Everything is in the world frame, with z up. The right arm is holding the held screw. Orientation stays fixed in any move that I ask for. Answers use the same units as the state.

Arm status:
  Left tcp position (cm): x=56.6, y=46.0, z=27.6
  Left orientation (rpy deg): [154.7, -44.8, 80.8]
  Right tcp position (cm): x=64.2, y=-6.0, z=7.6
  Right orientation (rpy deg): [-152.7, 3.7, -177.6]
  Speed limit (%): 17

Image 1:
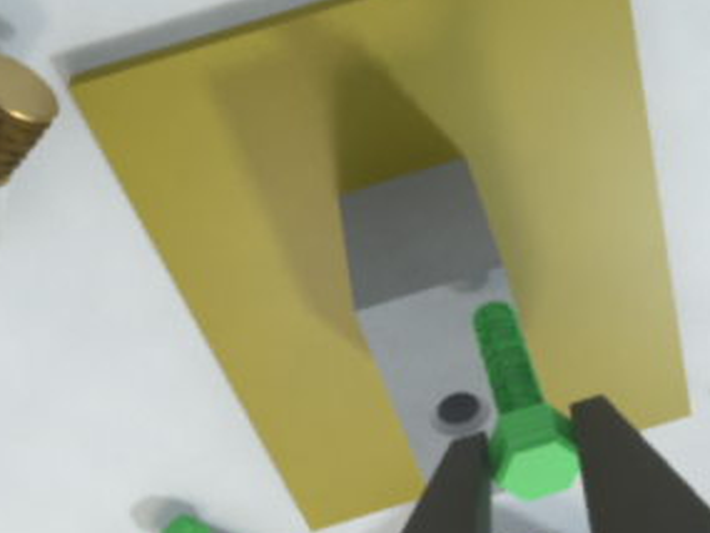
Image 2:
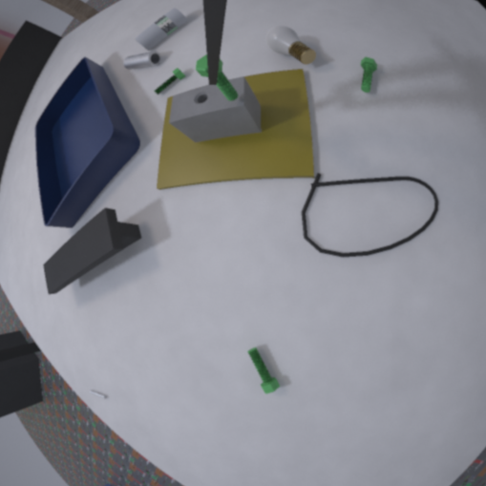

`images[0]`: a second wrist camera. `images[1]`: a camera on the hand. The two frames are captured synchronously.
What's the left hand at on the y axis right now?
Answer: 46.0 cm

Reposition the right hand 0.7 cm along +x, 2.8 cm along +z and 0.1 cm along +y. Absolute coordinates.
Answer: x=64.9, y=-5.9, z=10.4
